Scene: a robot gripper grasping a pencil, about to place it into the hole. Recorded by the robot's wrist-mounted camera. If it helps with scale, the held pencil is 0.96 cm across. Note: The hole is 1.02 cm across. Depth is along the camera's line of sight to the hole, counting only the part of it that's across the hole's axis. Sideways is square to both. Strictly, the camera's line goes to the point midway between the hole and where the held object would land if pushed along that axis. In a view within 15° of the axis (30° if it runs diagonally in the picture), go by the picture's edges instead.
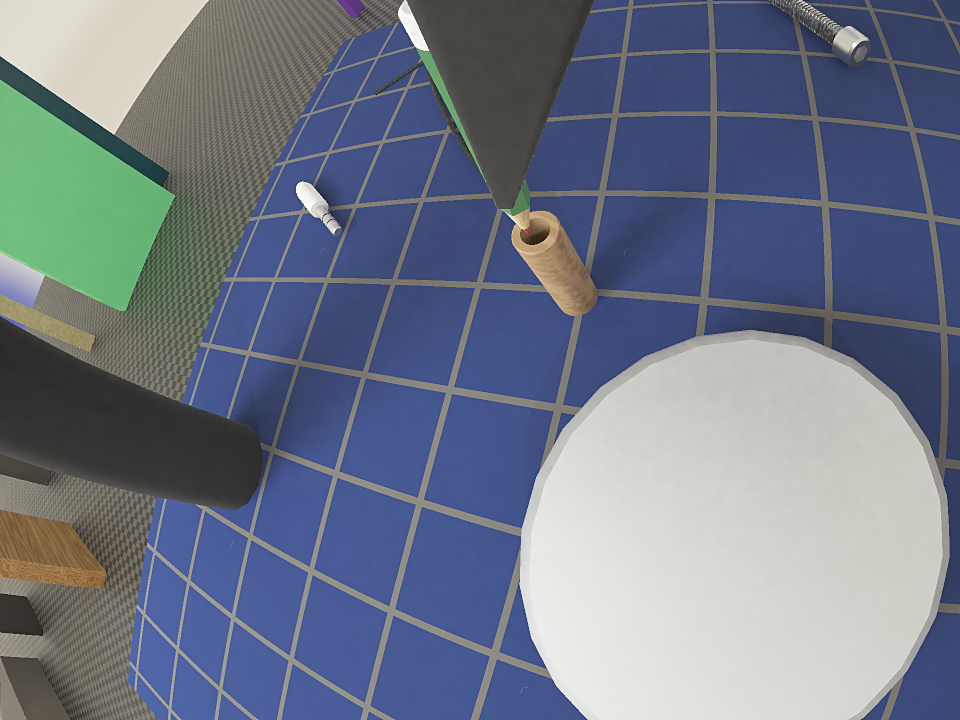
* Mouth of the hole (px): (535, 231)
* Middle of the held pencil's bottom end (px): (527, 232)
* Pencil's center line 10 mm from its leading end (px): (521, 216)
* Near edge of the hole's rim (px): (542, 241)
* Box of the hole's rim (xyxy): [520, 217, 550, 245]
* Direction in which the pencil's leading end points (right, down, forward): [0.27, 0.22, 0.94]
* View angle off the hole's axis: 39 degrees
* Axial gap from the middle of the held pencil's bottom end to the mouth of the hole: 6.3 mm
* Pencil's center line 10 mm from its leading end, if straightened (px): (515, 214)
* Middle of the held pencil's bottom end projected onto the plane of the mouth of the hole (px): (534, 242)

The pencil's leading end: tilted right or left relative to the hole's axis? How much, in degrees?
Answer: 6 degrees left

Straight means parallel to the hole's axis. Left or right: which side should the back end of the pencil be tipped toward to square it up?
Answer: Left

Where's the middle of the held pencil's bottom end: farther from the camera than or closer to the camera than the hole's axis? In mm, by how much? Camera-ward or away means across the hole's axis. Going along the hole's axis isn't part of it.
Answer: 3.8 mm closer

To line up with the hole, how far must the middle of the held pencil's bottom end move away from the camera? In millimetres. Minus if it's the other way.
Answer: 3.8

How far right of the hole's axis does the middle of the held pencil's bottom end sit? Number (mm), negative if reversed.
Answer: -2.1

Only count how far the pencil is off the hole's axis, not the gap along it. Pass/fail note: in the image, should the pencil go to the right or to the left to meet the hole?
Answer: To the right

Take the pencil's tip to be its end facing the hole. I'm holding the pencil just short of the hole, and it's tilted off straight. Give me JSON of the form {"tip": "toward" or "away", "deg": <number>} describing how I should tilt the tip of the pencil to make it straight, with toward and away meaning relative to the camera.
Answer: {"tip": "toward", "deg": 10}
